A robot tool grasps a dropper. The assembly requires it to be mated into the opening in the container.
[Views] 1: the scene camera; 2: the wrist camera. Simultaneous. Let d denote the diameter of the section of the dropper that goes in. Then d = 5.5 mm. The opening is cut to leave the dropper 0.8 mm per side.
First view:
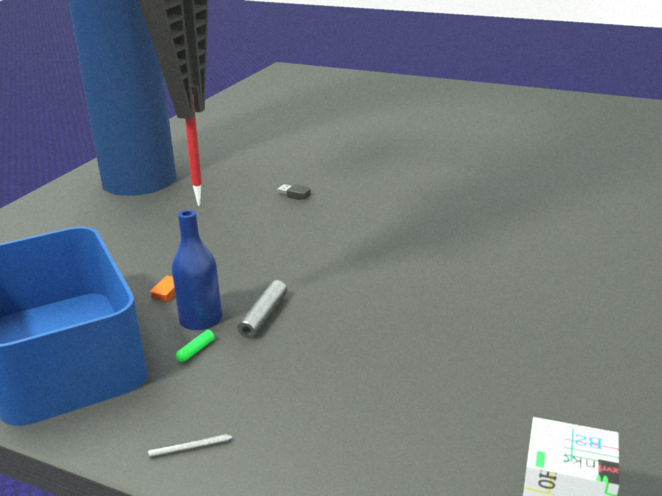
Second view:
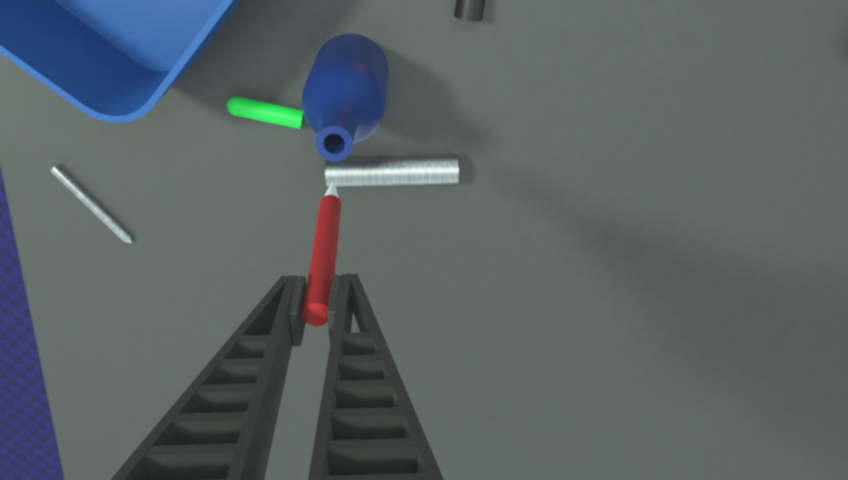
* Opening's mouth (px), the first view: [186, 213]
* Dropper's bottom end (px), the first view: [199, 205]
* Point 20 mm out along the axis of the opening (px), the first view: [183, 187]
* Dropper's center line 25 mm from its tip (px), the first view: [195, 171]
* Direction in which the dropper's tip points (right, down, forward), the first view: [0.01, 0.89, 0.45]
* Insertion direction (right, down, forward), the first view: [0.03, 0.88, 0.48]
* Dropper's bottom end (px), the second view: [333, 183]
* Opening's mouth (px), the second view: [334, 143]
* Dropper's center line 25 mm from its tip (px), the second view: [328, 217]
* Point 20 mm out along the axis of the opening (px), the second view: [328, 167]
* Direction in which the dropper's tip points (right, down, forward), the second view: [-0.05, -0.47, 0.88]
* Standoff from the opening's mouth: 7.9 mm
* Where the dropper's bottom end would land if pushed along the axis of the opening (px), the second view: [335, 173]
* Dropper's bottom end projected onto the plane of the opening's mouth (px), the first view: [200, 215]

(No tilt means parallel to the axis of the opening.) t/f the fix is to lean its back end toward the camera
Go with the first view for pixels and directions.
true

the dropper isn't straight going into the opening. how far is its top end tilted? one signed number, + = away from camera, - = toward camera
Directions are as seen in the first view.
+2°

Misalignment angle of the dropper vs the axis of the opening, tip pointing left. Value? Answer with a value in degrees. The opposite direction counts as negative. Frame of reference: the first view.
1

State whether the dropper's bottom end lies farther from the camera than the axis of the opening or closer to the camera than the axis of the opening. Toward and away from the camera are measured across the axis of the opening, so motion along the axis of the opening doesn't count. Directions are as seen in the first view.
Closer
